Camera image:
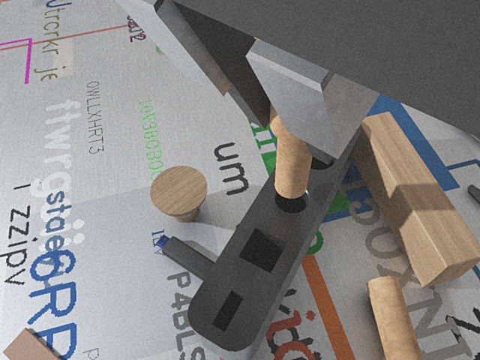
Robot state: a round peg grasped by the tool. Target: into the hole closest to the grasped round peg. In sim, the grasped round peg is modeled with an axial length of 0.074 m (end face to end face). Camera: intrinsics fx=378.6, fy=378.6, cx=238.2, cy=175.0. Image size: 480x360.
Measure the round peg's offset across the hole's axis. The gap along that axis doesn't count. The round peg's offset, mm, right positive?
-1.7 mm

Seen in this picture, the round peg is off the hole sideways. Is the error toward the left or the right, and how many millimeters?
Toward the left, 1.7 mm
